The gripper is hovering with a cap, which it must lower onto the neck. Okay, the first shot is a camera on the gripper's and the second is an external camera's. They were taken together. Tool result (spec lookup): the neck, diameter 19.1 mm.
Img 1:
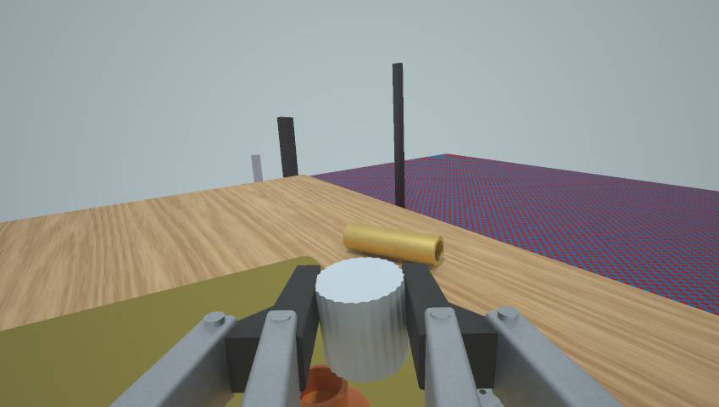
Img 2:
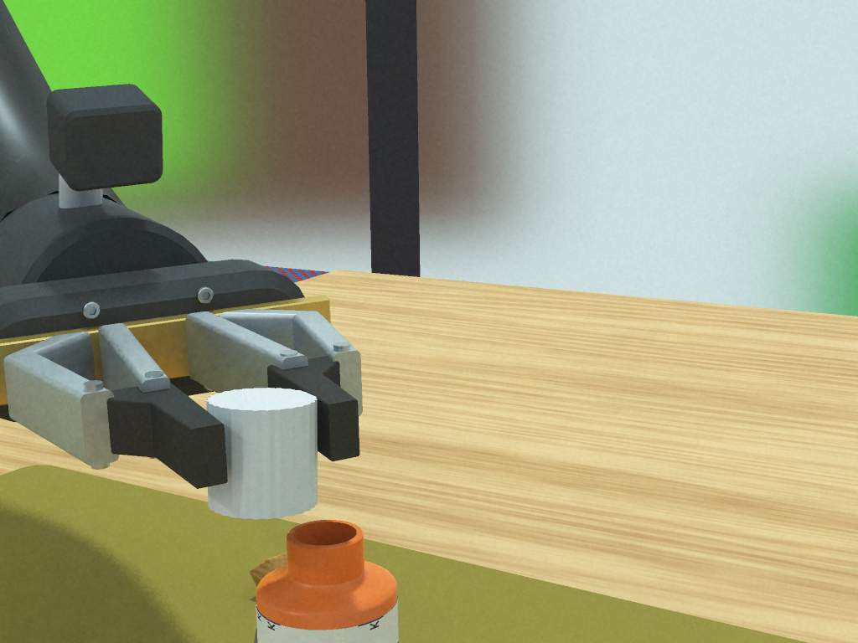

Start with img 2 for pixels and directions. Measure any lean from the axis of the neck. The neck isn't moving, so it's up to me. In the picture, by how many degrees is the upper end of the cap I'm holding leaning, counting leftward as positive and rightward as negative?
-2°
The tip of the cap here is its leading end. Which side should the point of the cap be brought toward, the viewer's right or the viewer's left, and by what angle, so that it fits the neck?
The viewer's right, 2°
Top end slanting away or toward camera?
away
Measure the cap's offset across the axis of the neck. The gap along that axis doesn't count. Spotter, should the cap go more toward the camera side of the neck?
No
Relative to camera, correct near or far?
Far
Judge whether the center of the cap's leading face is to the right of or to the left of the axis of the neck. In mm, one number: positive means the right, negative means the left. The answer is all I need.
-15
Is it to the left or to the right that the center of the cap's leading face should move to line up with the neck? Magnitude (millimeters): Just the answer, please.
Right, 15 mm
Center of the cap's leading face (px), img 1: (366, 350)
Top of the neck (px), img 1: (317, 384)
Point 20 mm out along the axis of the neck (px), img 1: (312, 328)
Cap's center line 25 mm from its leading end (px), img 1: (358, 279)
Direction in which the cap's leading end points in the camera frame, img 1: [0.10, 0.94, 0.32]
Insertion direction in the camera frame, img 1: [0.05, 0.96, 0.27]
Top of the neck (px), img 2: (325, 533)
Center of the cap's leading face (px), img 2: (263, 503)
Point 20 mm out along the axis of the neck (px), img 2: (322, 456)
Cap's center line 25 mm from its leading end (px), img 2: (262, 400)
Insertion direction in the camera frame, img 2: [0.01, 0.98, 0.22]
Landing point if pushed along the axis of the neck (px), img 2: (264, 546)
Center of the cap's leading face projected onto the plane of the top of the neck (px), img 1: (368, 381)
